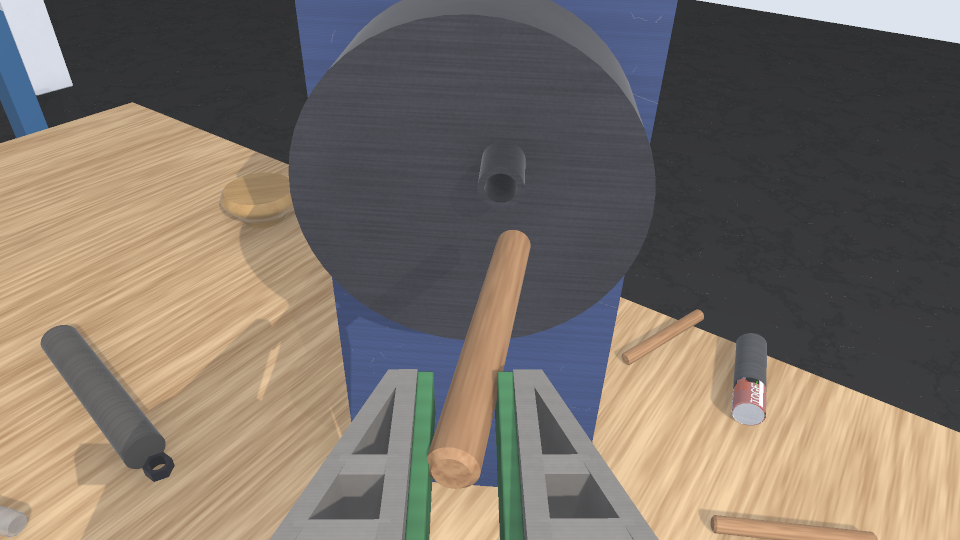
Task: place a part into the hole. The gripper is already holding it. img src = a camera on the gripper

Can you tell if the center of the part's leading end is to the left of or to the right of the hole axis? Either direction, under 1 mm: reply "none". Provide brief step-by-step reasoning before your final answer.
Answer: Tip at [514, 243], hole at [500, 188]
Gap along the axis ≈ 14.0 mm
Pushed straight in, it lands at [516, 207]
Its miss has a component of 16.6 px to the right
Scale that way ≈ 4.74 px/mm
Offset = 16.6 / 4.74 = 3.5 mm
So: Right
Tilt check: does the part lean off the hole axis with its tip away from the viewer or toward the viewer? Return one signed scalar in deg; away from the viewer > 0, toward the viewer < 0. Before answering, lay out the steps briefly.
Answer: If it were straight, the part would be seen about 33° from end-on
It's seen about 28° from end-on
Its tail end leans 33 - 28 = 5° toward the viewer, so its tip points away from the viewer
So: 5
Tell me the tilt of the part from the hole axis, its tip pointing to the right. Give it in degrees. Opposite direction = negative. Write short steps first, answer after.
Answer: Tip at [514, 243]
50 mm back along its center line: [466, 417]
If it were straight, that would be at [503, 449]
The difference has a component of 38.4 px to the left
At about 7.67 px/mm, that's 38.4 / 7.67 = 5.0 mm
Its tail end leans asin(5.0 / 50) = 6° that way, so its tip points to the right
So: 6
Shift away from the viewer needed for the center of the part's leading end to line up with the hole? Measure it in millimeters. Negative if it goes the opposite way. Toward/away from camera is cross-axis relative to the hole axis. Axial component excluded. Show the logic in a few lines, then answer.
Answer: Tip at [514, 243], hole at [500, 188]
Gap along the axis ≈ 14.0 mm
Pushed straight in, it lands at [516, 207]
Its miss has a component of 17.6 px away from the viewer
Scale that way ≈ 4.17 px/mm
Offset = 17.6 / 4.17 = 4.2 mm
So: -4.2
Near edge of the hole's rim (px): [501, 173]
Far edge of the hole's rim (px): [500, 202]
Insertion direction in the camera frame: [0.07, -0.58, 0.81]
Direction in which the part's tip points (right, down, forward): [0.17, -0.48, 0.86]
